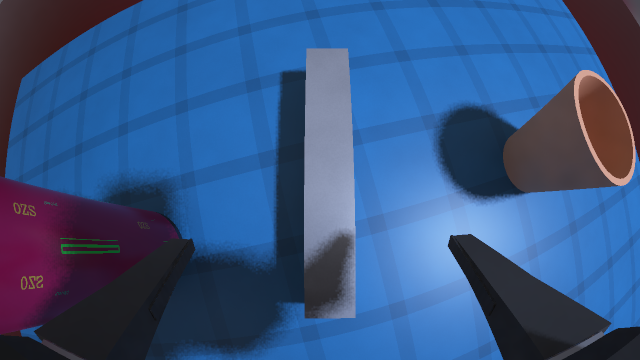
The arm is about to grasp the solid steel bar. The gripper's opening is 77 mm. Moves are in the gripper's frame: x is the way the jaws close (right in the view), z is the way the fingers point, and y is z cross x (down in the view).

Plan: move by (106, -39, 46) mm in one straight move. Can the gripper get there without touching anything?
No

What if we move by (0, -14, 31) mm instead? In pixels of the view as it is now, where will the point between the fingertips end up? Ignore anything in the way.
(320, 162)

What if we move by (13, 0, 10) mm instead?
(361, 226)

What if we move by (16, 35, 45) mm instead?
(354, 247)

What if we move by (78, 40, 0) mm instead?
(503, 306)

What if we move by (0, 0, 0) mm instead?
(321, 247)

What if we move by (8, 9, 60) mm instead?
(337, 186)

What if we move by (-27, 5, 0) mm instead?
(230, 258)

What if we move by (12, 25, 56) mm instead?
(345, 217)
